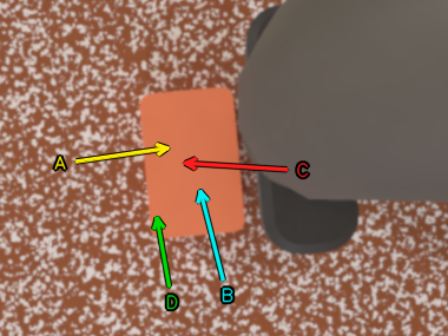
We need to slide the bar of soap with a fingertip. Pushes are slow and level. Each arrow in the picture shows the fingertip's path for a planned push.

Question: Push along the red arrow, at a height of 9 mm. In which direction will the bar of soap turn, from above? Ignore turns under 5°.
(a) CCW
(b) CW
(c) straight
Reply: c
